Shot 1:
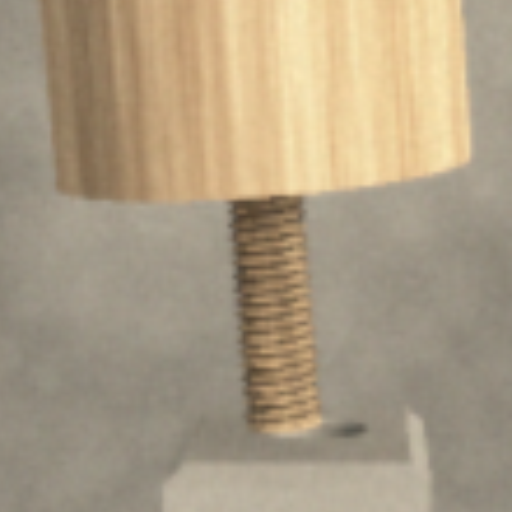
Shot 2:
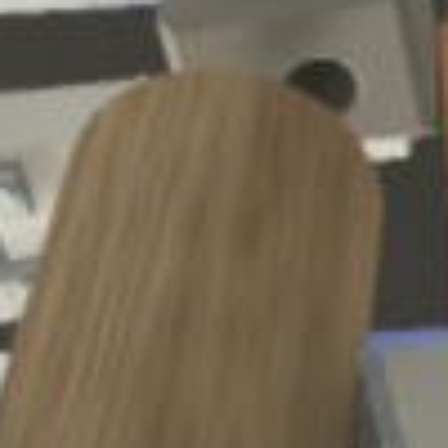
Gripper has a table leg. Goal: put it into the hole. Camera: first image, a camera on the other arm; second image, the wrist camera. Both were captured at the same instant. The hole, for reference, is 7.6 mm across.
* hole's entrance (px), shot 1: (315, 428)
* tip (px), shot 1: (283, 424)
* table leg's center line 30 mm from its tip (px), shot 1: (251, 22)
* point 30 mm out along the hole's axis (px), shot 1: (315, 41)
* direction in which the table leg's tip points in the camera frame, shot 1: [0.08, 0.98, 0.20]
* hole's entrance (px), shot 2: (321, 89)
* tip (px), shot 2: (245, 92)
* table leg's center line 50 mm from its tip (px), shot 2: (177, 418)
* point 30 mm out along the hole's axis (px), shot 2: (310, 285)
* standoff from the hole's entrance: 2 mm
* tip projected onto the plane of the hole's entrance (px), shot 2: (246, 82)
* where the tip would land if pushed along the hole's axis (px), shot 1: (283, 447)
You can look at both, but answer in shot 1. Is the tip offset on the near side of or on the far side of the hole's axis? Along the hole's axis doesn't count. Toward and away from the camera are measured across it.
near side
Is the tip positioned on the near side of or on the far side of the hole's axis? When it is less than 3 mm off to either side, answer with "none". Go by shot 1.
near side
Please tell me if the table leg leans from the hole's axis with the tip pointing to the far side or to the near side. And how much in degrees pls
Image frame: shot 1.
far side, 2°
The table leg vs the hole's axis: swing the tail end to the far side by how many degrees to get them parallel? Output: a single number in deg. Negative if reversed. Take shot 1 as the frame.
2
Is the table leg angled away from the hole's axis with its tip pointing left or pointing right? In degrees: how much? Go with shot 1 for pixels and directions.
right, 4°
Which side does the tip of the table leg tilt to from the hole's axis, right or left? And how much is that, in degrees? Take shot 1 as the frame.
right, 4°
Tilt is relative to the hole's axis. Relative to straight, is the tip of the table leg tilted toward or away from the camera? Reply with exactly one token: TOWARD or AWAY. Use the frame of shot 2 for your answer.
AWAY
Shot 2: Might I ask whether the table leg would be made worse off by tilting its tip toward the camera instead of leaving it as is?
No
